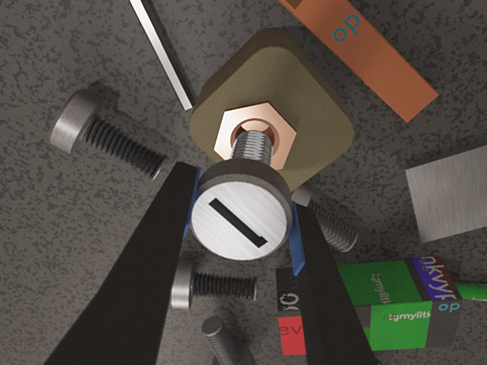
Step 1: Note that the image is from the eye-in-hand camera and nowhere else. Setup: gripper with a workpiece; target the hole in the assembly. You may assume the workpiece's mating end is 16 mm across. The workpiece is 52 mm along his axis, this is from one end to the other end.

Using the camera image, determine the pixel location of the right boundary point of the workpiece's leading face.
[271, 148]

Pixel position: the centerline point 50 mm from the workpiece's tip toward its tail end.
[239, 219]

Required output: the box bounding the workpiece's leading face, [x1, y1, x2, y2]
[235, 130, 271, 163]

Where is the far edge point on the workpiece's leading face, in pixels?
[252, 163]

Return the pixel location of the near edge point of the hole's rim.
[255, 122]

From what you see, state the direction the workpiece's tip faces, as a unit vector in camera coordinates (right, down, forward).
[0.09, -0.50, 0.86]

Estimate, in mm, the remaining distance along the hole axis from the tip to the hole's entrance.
8.0 mm

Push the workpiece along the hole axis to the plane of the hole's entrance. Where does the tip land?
[253, 138]

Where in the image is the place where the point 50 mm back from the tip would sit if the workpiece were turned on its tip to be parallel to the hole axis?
[250, 223]

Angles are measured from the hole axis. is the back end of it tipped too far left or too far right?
left

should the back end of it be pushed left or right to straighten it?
right

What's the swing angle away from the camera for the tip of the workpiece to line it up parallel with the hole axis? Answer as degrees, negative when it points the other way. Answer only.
-1
